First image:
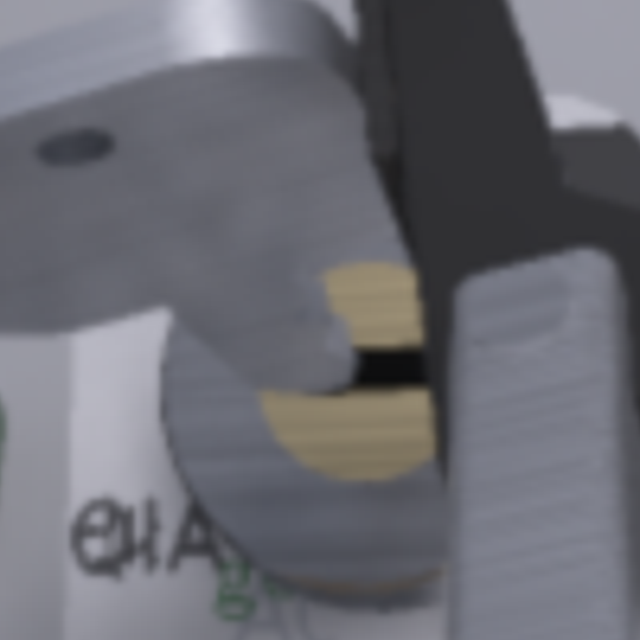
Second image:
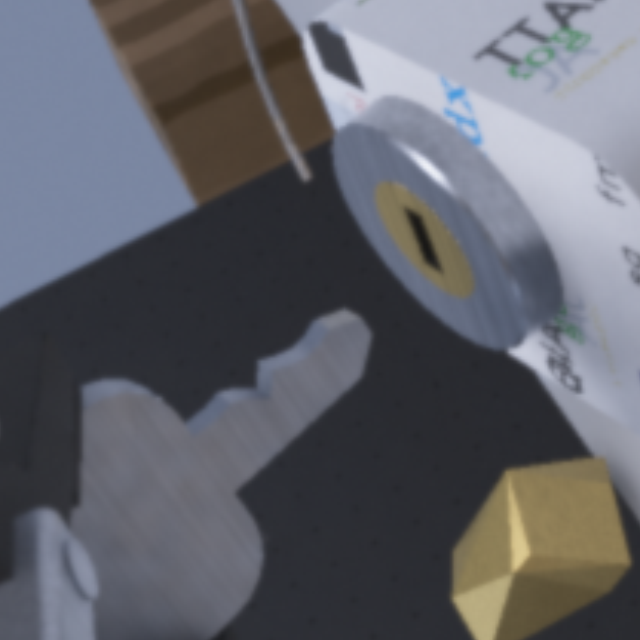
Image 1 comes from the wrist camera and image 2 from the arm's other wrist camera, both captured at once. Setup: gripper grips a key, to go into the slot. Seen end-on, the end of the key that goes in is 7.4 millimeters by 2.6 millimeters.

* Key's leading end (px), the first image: (327,367)
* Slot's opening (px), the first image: (365,370)
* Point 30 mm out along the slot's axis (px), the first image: (243,197)
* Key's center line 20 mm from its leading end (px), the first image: (210,252)
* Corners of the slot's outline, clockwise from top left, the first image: (303,350), (428,342), (429,390), (303,397)
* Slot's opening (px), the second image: (423,239)
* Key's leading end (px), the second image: (358,322)
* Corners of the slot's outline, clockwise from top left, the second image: (402,203), (422,215), (445,275), (425,263)
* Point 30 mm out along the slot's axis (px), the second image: (178,434)
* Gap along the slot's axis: 10.8 mm
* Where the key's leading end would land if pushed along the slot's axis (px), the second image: (445,252)
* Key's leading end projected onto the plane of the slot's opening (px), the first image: (368,423)

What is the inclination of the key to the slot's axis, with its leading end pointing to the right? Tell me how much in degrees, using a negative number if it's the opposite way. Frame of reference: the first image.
5

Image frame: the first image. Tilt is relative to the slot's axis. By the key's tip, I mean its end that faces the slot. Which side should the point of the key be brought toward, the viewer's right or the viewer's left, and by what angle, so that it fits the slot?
The viewer's left, 5°

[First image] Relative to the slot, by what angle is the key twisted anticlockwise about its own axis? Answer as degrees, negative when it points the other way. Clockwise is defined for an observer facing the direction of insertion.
11

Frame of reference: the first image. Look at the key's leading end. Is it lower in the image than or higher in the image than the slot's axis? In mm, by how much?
3.2 mm lower
